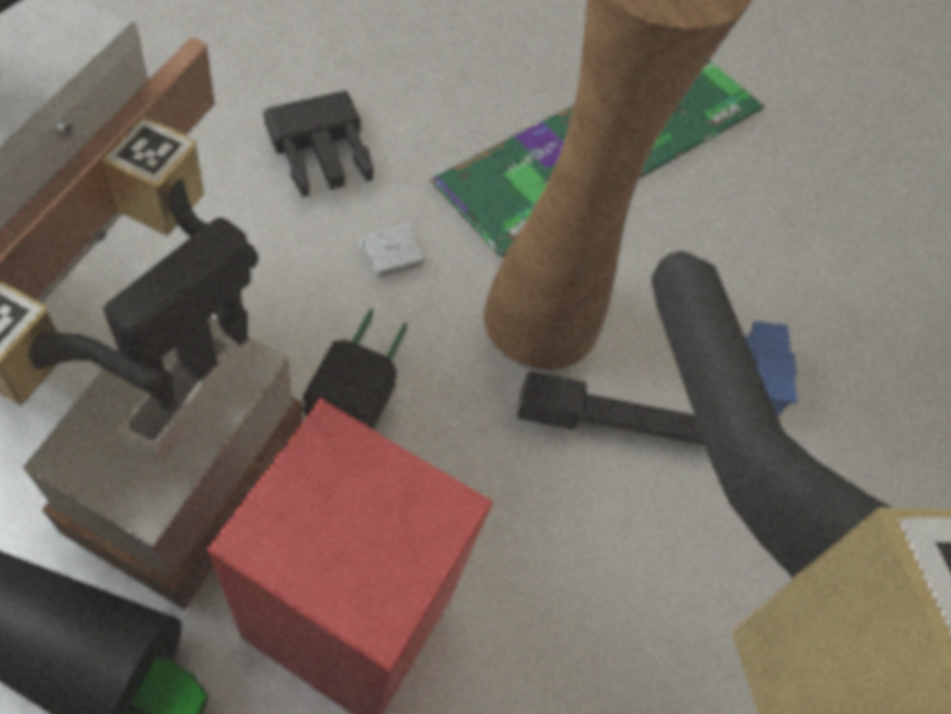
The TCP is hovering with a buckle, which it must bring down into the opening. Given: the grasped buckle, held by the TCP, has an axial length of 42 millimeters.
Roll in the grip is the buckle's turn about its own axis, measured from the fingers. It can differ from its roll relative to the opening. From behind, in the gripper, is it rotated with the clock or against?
with
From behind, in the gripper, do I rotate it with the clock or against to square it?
against
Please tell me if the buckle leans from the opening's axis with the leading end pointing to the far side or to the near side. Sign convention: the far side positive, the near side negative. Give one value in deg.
0
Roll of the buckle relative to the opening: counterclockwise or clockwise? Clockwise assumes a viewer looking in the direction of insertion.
clockwise
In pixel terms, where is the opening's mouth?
(177, 384)
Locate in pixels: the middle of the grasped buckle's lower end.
(199, 365)
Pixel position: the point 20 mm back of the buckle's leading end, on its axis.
(189, 324)
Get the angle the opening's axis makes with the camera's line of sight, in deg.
30
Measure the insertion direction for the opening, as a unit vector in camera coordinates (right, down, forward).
[-0.02, 0.50, 0.87]
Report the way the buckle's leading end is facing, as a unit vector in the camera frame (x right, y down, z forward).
[-0.02, 0.50, 0.86]
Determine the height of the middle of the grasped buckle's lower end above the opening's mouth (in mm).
4.7
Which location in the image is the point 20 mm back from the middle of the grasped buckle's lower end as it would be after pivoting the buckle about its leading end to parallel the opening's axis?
(188, 324)
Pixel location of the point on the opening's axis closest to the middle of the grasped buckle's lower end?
(174, 375)
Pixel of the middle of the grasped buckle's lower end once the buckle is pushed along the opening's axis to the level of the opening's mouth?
(201, 374)
